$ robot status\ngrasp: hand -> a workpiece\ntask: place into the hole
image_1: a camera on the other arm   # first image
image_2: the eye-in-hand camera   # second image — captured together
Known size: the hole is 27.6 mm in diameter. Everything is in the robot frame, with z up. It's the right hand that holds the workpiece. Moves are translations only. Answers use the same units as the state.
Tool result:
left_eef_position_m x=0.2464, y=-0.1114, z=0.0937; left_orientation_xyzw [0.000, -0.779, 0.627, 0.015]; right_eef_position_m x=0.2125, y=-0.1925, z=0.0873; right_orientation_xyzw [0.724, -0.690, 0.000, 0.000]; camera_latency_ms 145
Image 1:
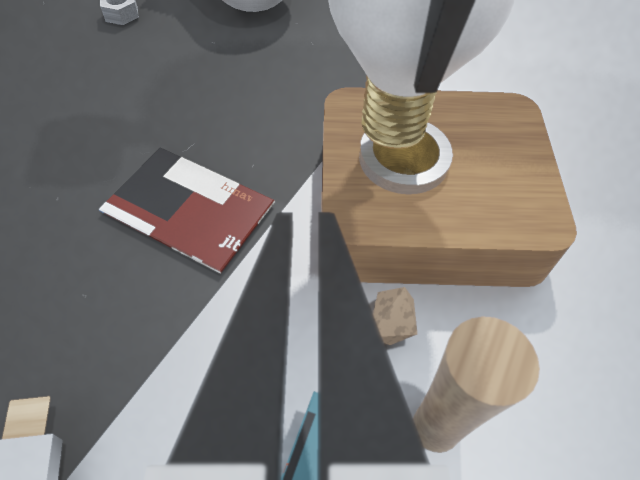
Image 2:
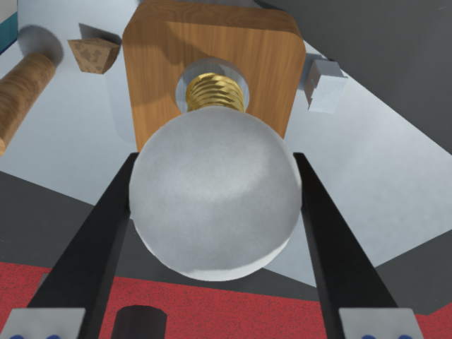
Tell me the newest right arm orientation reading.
[0.724, -0.690, 0.000, 0.000]
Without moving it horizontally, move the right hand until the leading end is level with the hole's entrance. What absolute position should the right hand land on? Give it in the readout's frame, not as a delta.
x=0.2125, y=-0.1925, z=0.0768
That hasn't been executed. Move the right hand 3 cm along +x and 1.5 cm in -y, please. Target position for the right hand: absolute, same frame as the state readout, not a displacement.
x=0.2425, y=-0.2075, z=0.0873
